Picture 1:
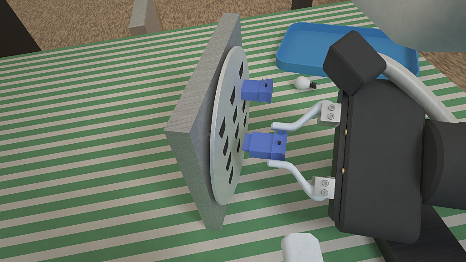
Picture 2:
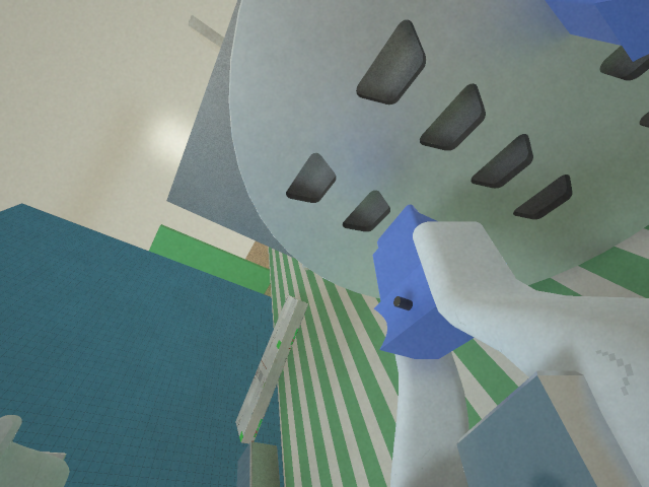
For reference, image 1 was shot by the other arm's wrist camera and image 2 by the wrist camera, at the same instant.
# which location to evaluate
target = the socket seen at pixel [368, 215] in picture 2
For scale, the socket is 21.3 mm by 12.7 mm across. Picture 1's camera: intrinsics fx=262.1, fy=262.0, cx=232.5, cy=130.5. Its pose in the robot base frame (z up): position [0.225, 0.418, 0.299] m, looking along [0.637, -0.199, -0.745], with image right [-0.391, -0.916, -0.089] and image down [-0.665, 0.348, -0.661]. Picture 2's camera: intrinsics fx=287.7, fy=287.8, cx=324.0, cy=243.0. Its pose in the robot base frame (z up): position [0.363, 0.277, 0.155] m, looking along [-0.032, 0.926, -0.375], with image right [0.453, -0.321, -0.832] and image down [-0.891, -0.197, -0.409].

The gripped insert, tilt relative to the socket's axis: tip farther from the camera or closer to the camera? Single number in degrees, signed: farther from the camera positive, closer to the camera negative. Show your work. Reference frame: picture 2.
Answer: If it were straight, the gripped insert would be seen about 42° from end-on
It's seen about 42° from end-on
Its rear end leans 42 - 42 = 0°
Answer: 0

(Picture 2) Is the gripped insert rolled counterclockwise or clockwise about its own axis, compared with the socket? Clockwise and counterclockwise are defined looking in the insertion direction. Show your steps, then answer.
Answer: Across its tip, its midline runs from (388, 245) to (420, 209)
Matched to the socket, that would run from (386, 244) to (422, 210)
So it's rolled about 7° counterclockwise
Answer: counterclockwise

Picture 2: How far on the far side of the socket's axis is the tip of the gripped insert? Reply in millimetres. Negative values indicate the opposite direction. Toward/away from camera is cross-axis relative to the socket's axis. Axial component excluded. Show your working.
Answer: Picture 2: tip at (403, 228), socket at (368, 215)
Picture 1: tip at (244, 143), socket at (226, 147)
Let g be the gap along the axis, d the offset away from picture 2's camera, and s the offset to the right in picture 2
s ≈ 11.1 mm
In picture 2 it looks 6.8 mm out along the axis: 0.61 g + 0.79 d - 0.06 s = 6.8
In picture 1 it looks 17.3 mm out along the axis: 0.97 g + 0.06 d + 0.22 s = 17.3
Solving: g = 15.5 mm, d = -2.5 mm
Answer: -2.5

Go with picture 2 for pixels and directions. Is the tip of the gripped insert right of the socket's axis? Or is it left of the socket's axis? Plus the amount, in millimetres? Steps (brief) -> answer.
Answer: Tip at (403, 228), socket at (368, 215)
Gap along the axis ≈ 15.4 mm
Pushed straight in, it lands at (395, 202)
Its miss has a component of 29.0 px right
Scale that way ≈ 2.62 px/mm
Offset = 29.0 / 2.62 = 11.1 mm
Answer: right, 11.1 mm
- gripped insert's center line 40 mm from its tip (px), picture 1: (285, 148)
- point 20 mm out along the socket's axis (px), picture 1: (246, 149)
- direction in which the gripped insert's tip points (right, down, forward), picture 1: [-0.97, -0.10, 0.21]
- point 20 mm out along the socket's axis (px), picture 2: (375, 249)
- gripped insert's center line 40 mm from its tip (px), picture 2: (437, 333)
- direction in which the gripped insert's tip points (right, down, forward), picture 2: [0.00, -0.68, 0.74]
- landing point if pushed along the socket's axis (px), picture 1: (228, 141)
